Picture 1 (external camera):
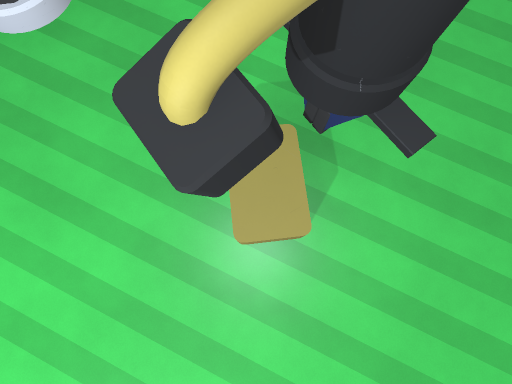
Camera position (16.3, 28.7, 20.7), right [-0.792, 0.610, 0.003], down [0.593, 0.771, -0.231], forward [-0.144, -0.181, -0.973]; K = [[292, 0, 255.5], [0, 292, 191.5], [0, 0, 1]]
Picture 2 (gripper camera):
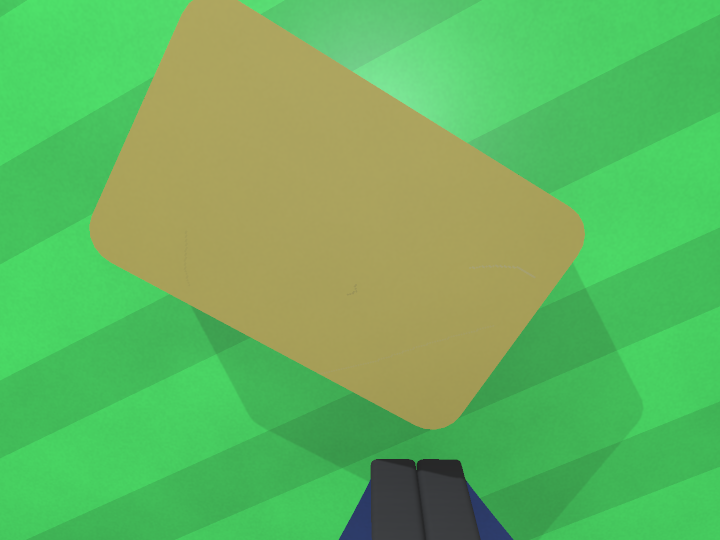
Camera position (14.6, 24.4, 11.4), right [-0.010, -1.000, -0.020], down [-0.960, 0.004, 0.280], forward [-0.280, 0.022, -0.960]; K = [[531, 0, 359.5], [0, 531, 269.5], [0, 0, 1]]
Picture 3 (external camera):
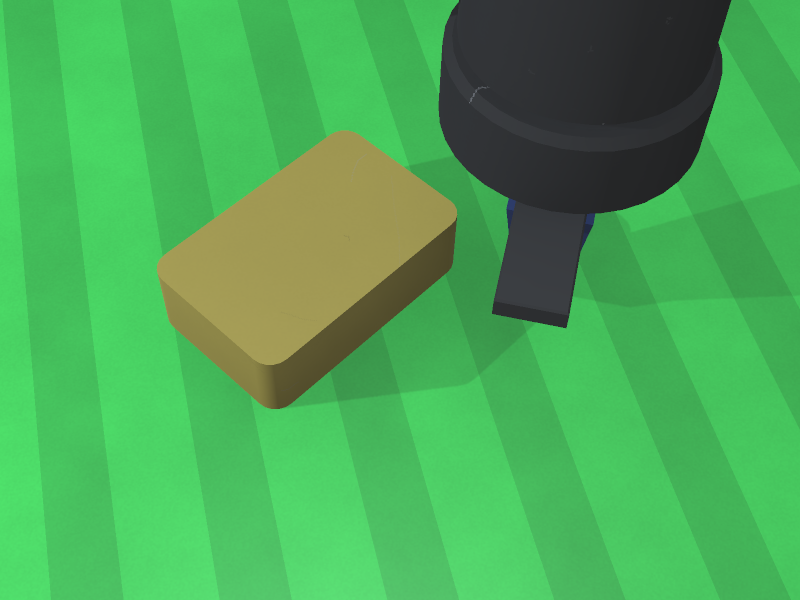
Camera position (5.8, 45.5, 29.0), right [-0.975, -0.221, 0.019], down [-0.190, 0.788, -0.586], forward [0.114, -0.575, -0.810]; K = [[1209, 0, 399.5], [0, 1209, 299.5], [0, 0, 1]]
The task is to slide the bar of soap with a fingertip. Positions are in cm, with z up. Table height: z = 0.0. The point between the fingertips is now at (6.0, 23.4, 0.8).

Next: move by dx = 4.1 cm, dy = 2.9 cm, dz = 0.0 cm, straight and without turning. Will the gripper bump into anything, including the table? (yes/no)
yes

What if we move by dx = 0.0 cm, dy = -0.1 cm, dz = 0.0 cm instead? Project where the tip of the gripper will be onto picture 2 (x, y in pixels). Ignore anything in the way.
(420, 492)

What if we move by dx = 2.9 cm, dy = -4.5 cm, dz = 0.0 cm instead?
(624, 380)

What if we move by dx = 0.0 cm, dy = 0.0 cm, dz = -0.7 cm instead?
(413, 474)

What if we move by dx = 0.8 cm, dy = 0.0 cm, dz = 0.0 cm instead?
(415, 462)
